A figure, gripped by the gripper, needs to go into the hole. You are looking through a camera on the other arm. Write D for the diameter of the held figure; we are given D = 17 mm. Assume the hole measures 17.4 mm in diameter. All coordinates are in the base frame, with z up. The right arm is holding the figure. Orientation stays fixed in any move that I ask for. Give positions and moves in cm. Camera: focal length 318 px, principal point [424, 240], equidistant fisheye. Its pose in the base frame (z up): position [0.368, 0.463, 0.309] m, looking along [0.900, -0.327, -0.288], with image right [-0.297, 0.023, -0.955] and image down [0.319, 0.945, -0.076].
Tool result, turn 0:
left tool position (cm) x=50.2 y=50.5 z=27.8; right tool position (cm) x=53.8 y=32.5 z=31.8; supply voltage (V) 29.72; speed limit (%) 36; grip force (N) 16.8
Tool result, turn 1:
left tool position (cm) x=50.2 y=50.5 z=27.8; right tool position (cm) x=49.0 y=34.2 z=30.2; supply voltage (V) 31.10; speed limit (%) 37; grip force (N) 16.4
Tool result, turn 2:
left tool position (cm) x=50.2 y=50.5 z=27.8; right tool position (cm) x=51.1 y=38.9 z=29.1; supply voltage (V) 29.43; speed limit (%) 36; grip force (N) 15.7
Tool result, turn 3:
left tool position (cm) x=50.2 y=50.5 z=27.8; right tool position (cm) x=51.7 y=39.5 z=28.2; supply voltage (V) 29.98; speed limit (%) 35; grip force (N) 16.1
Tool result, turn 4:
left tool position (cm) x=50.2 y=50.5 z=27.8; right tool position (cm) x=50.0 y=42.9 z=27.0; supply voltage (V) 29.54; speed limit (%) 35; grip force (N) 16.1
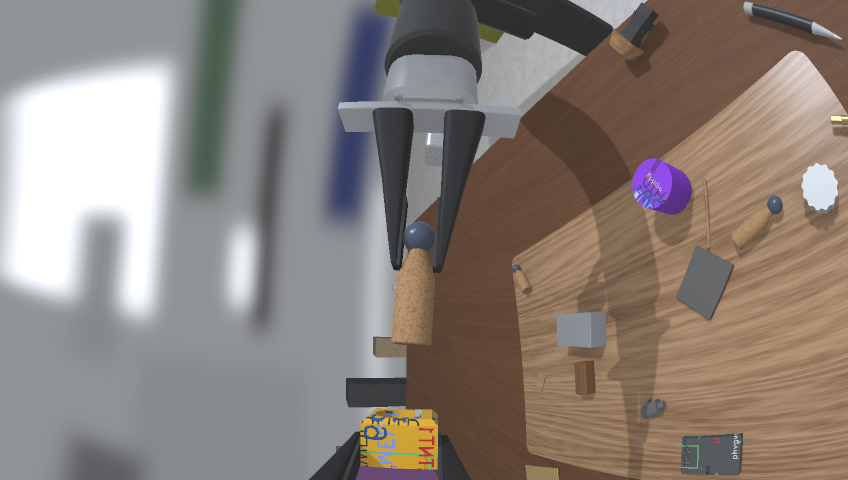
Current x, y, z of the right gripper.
x=50.0 y=42.9 z=27.0
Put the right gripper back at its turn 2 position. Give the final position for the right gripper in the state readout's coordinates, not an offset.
x=51.1 y=38.9 z=29.1
